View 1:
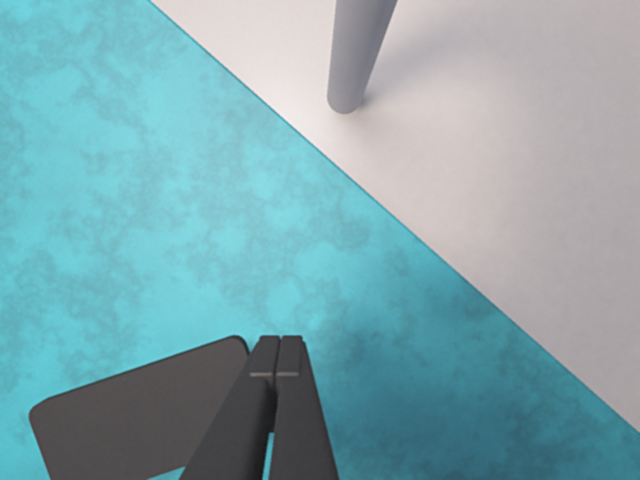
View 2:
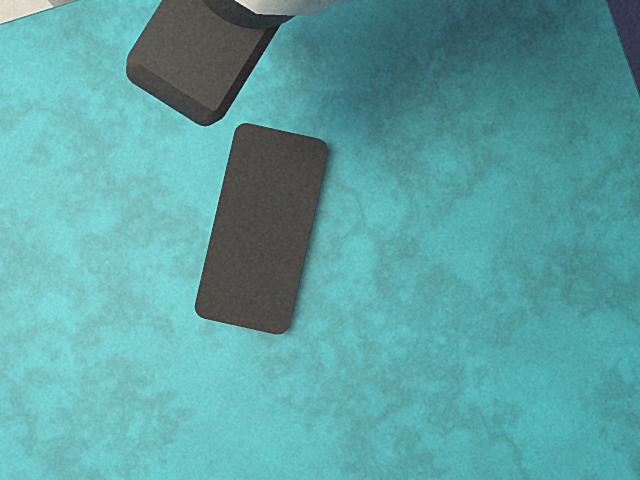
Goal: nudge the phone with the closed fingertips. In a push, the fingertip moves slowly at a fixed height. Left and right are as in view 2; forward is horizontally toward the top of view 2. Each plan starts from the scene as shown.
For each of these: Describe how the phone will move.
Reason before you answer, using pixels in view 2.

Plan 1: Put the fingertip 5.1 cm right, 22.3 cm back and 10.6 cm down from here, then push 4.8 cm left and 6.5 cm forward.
Center of mass: (262, 228)
Path: (308, 380) to (239, 285)
Looking along the push, its line passes 3.6 cm left of the center of mass.
Pushing on the left turns it clockwise.
Answer: It slides, and turns clockwise by about 20° (seen from above).

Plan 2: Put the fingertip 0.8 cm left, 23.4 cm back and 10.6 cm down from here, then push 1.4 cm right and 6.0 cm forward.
Center of mass: (262, 228)
Path: (223, 396) to (243, 309)
The line of the push goes through the center of mass.
That leaves almost no lever to turn it.
Answer: It slides along with almost no turn.

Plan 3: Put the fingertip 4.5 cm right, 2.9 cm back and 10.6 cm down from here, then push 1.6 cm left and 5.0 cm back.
Center of mass: (262, 228)
Path: (300, 104) to (277, 174)
Looking along the push, its line passes 0.1 cm right of the center of mass.
That leaves almost no lever to turn it.
Answer: It slides along with almost no turn.
